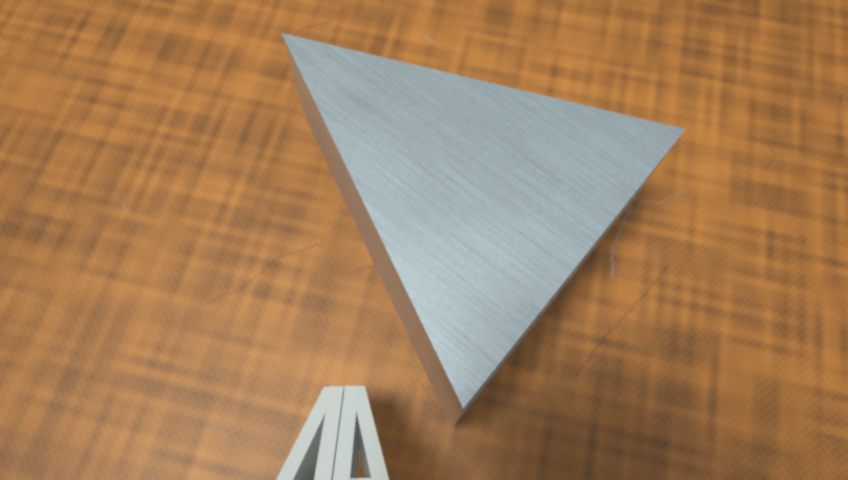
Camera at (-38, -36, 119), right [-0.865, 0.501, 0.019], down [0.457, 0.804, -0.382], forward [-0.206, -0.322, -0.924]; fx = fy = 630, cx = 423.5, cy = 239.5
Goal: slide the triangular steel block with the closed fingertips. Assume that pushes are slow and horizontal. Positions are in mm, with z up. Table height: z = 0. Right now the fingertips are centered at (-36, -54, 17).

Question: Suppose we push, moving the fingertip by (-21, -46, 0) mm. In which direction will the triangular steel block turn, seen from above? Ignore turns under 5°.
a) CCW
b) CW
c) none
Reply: b

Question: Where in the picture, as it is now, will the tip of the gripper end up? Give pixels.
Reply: (331, 128)

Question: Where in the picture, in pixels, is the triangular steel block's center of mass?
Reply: (467, 209)
